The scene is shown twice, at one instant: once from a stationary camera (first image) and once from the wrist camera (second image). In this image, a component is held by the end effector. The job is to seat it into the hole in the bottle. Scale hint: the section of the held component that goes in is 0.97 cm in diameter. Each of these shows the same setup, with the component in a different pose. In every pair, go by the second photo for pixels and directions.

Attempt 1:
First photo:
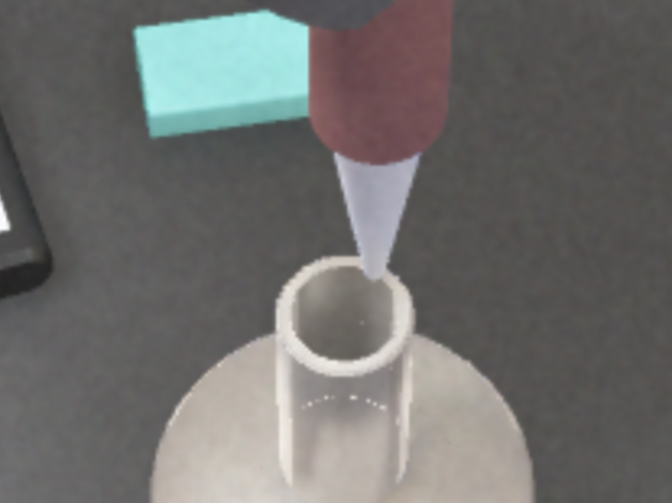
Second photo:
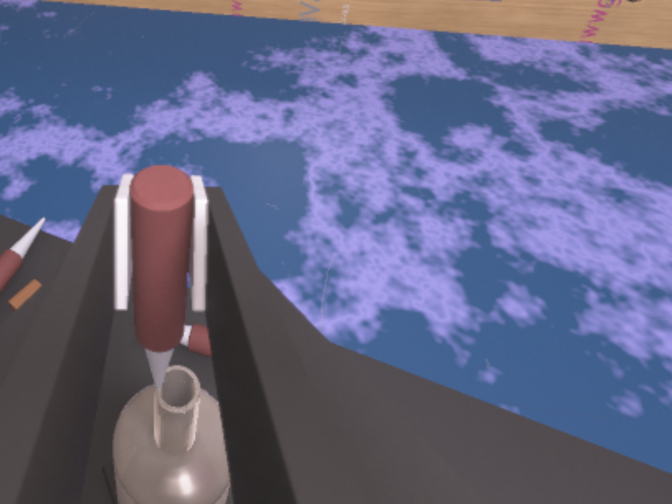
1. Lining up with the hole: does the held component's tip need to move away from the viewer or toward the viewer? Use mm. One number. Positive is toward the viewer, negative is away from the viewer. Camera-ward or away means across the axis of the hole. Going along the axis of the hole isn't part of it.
0

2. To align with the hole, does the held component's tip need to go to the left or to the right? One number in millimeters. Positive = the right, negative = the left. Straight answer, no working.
5

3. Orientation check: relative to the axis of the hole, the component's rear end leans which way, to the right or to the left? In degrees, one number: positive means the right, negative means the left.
0

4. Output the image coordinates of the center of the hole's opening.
(177, 387)

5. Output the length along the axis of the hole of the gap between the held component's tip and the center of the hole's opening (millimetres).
0 mm

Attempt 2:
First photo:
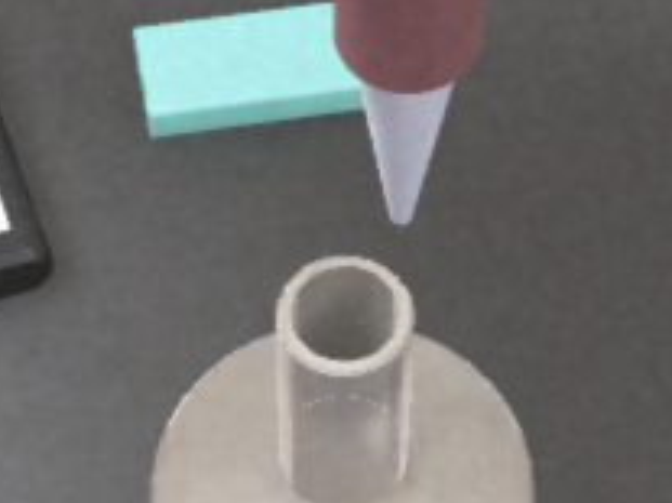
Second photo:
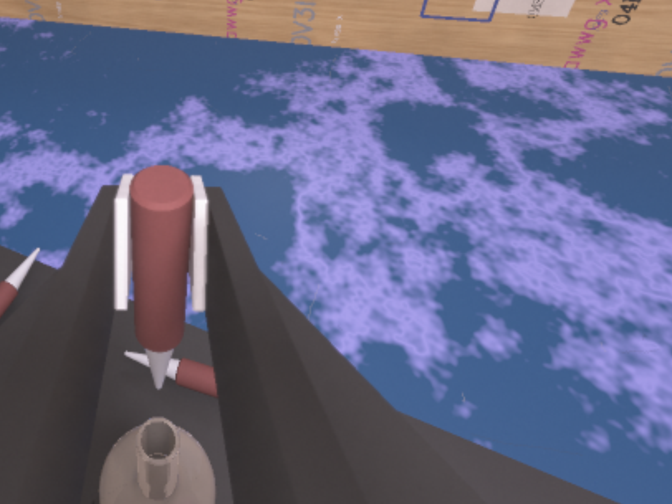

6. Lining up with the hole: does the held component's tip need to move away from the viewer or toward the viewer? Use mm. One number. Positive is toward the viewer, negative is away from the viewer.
6

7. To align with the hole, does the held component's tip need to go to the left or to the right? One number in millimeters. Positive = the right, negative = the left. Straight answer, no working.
0

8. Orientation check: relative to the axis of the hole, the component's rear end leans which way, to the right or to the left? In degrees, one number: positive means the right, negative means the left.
0

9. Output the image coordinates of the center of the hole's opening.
(158, 439)

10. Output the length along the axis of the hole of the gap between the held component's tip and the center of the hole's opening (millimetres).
23 mm

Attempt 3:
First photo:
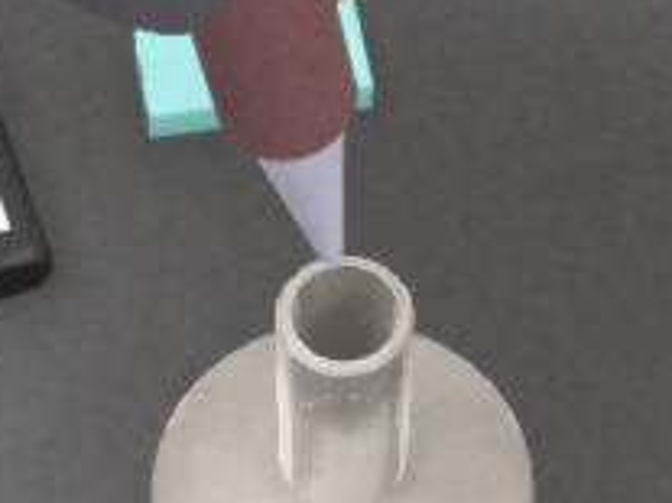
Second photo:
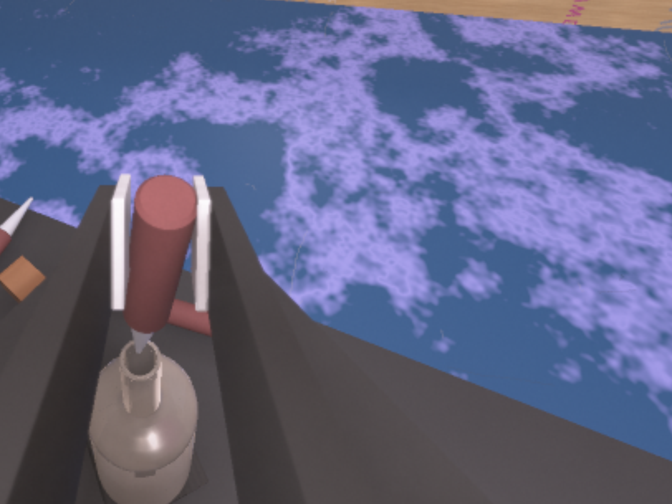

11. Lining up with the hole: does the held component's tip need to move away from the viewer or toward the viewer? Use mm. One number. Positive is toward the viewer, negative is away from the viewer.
-1

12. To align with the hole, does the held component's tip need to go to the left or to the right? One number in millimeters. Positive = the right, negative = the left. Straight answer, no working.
0

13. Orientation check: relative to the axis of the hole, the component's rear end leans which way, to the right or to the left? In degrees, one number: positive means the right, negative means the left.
5

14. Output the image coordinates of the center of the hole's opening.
(140, 358)

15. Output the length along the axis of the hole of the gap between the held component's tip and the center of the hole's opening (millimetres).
9 mm

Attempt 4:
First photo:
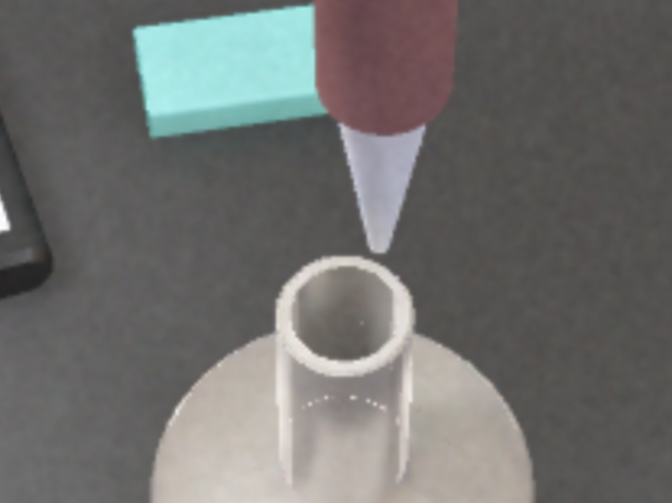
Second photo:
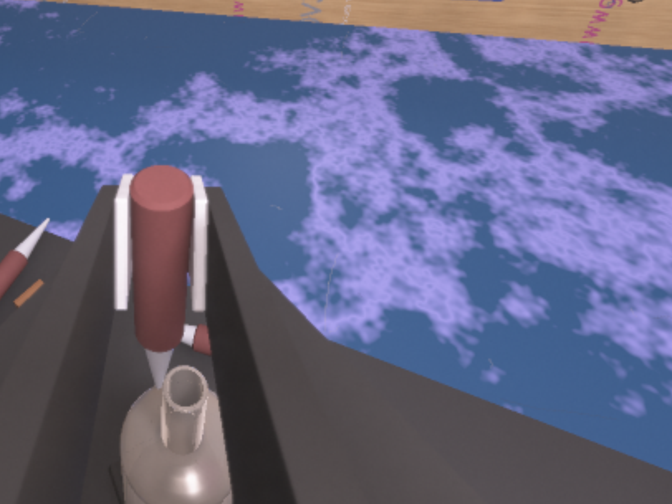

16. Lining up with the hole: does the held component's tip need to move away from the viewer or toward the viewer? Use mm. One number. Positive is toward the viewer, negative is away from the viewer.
-1

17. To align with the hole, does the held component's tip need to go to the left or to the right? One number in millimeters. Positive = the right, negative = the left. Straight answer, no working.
8

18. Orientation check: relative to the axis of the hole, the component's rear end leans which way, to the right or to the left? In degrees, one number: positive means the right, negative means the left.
0

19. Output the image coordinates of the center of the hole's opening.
(185, 387)

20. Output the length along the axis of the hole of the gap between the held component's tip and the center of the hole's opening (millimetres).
1 mm

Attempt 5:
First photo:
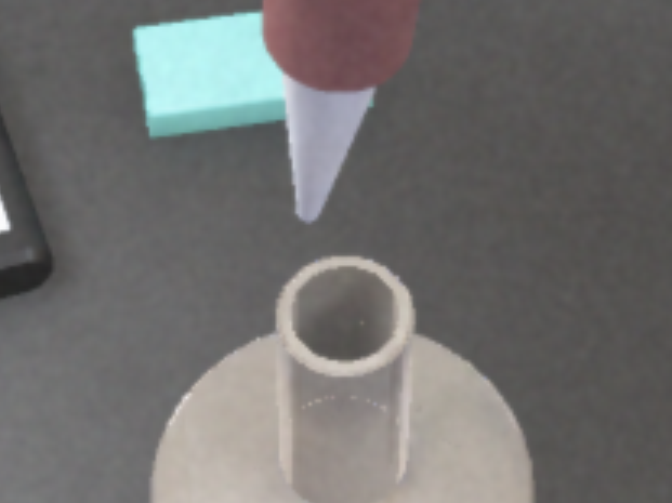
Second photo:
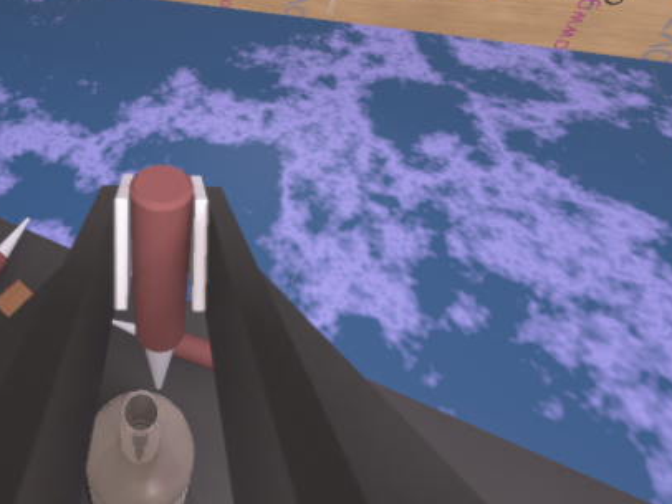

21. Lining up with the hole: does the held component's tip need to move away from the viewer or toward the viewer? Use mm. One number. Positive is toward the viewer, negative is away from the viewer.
-1

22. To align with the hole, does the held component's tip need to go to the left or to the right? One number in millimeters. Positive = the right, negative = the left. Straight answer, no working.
-5

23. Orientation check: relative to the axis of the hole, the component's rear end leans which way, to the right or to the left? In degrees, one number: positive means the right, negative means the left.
-2

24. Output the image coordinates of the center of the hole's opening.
(141, 411)

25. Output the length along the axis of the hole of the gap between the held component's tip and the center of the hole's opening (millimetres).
25 mm

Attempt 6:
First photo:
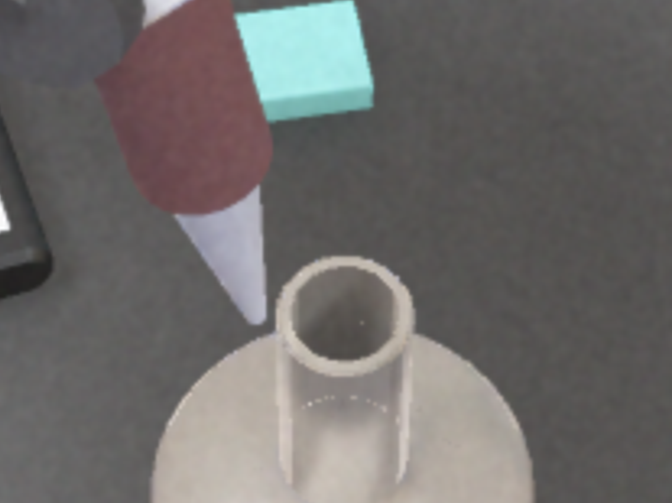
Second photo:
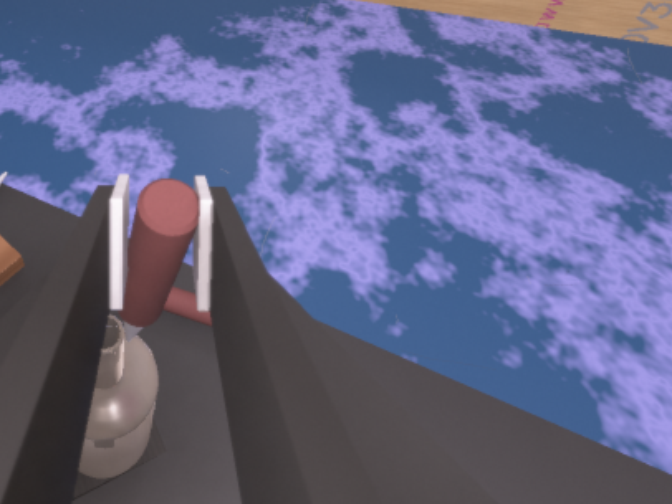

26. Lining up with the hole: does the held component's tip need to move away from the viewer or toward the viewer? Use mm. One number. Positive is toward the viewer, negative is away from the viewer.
-6

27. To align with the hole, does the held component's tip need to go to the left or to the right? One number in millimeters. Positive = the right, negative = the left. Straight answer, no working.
-8

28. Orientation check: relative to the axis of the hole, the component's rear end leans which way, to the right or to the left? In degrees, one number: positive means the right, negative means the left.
4

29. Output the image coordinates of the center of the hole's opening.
(104, 332)

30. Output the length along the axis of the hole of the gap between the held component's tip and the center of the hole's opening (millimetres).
8 mm
